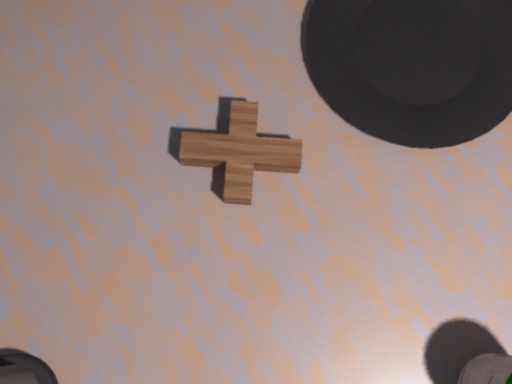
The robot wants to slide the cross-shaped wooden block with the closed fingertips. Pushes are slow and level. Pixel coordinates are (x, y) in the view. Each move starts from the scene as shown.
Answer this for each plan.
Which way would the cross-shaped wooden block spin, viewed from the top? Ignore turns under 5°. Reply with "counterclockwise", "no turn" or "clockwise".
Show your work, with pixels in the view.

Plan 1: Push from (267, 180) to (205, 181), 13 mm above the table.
Center of mass: (241, 153)
Looking along the push, its line passes 30 mm left of the center of mass.
Pushing on the left turns it clockwise.
Answer: clockwise

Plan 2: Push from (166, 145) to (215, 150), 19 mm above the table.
Center of mass: (241, 153)
The line of the push goes through the center of mass.
That leaves almost no lever to turn it.
Answer: no turn
